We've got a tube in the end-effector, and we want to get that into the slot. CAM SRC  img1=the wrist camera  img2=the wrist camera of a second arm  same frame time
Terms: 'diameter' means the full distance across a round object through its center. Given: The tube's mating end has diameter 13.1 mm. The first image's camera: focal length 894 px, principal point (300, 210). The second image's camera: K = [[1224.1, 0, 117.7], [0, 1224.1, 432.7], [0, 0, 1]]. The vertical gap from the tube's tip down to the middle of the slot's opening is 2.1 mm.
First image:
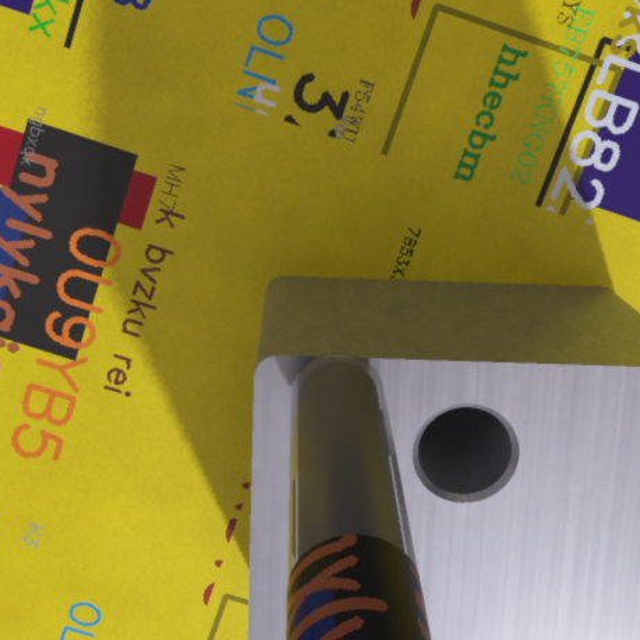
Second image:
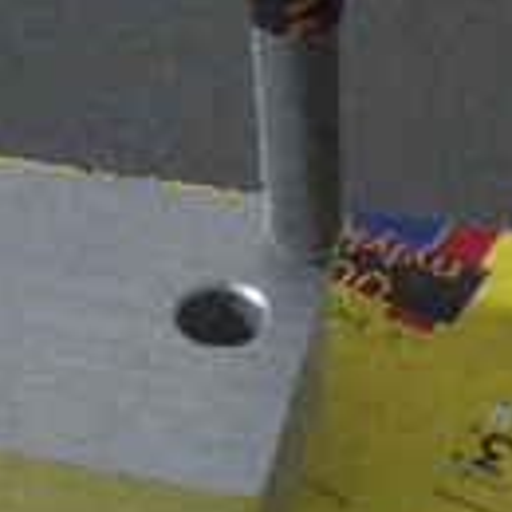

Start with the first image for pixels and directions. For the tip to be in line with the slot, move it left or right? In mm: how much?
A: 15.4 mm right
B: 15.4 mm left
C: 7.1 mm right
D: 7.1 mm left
A

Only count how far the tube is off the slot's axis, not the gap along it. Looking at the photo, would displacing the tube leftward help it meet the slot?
No

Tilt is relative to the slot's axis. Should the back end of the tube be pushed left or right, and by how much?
Right, 1.5°

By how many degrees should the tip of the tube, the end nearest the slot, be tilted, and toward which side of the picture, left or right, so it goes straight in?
1.5° to the left

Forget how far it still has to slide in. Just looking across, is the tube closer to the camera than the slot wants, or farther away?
closer

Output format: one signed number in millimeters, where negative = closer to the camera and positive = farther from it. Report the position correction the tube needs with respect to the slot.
14.9

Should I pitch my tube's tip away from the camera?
Yes.
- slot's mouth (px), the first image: (465, 453)
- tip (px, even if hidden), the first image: (337, 391)
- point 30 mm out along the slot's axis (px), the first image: (514, 577)
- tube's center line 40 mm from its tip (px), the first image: (354, 594)
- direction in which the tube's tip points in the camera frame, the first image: [0.00, -0.30, 0.95]
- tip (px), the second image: (307, 238)
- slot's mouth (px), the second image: (221, 313)
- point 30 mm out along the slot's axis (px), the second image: (226, 150)
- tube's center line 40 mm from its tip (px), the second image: (296, 9)
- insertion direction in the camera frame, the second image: [0.04, 0.68, 0.73]
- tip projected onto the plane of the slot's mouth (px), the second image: (306, 248)
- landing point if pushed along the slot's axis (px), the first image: (336, 386)
